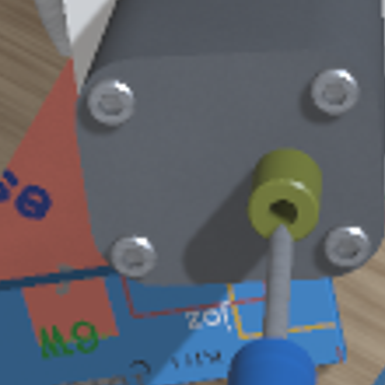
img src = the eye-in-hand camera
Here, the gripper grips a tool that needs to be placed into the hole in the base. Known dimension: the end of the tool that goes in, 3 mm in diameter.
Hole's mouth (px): [283, 213]
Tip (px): [282, 224]
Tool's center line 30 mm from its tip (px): [274, 346]
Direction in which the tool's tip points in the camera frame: [-0.02, -0.49, 0.87]
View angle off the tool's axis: 28°
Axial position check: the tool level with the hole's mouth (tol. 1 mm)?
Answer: Yes
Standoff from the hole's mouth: 0.2 mm
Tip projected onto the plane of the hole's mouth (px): [282, 224]
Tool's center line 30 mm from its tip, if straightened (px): [266, 346]
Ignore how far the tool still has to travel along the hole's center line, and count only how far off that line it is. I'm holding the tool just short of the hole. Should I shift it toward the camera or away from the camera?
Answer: I should shift it toward the camera.
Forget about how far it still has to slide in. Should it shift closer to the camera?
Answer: Yes
